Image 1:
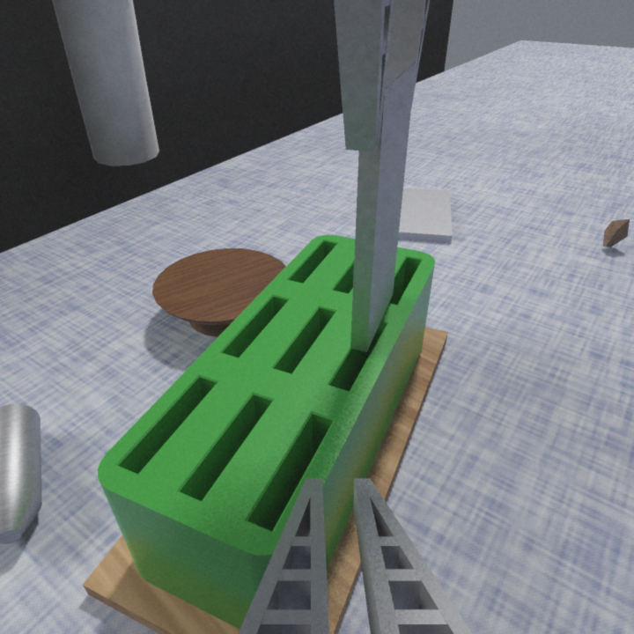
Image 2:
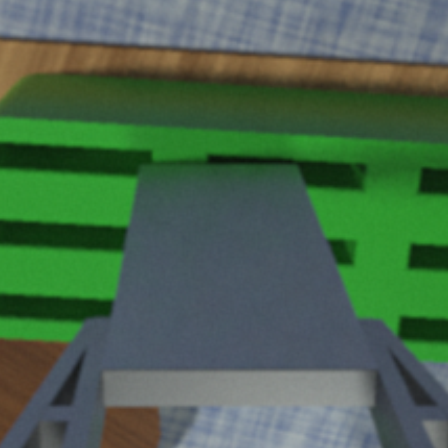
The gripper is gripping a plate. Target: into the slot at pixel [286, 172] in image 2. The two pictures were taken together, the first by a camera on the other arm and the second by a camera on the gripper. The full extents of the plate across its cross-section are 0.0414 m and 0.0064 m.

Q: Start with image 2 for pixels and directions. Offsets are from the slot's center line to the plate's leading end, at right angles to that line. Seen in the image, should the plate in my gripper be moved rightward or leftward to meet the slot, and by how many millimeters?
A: Rightward, 18 mm

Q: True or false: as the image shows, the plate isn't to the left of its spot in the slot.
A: False

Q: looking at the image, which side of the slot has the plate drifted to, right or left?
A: left

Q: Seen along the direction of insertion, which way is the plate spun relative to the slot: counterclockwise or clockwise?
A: It's spun counterclockwise.
